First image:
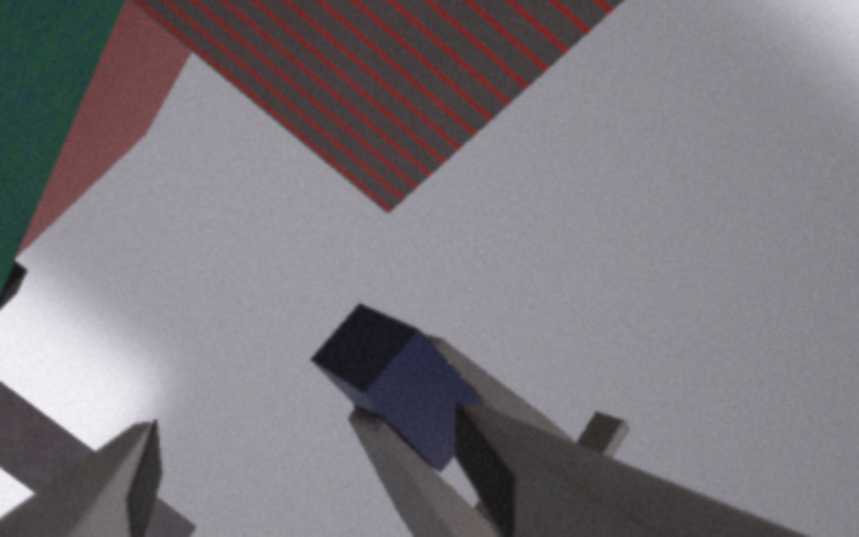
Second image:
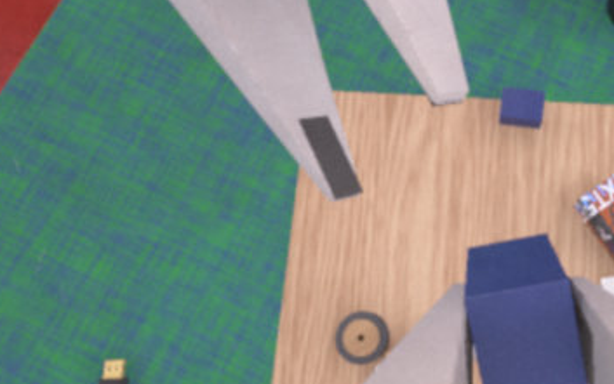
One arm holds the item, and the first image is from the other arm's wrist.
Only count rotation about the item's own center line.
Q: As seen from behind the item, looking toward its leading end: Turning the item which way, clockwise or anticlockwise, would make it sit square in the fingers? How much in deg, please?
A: Clockwise, 8 deg
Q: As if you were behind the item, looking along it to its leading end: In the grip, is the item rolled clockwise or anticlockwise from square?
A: Anticlockwise
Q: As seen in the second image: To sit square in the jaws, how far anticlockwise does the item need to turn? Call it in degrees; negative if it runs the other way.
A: -8
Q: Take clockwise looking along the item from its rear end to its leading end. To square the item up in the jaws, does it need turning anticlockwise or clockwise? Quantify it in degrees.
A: Clockwise, 8 deg
